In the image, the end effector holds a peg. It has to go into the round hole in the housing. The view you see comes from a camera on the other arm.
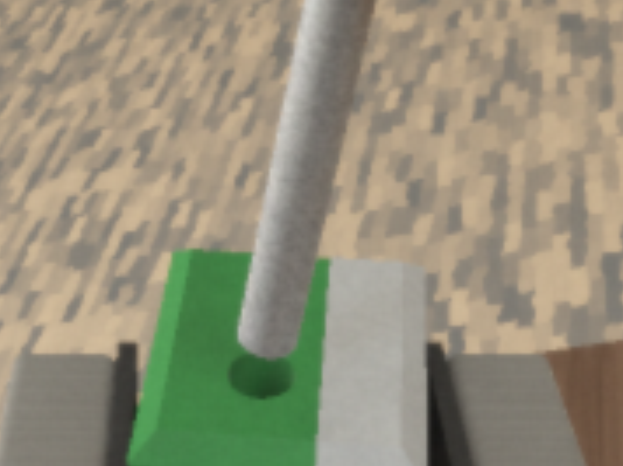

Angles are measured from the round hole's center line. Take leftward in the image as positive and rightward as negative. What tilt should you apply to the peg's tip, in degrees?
-9°

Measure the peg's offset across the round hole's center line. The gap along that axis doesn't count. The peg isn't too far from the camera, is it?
No, it isn't.

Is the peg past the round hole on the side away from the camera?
No

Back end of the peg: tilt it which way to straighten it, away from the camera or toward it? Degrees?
Away from the camera, 2°

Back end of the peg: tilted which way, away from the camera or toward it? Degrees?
Toward the camera, 2°

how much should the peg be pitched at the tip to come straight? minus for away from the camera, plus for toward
+2°
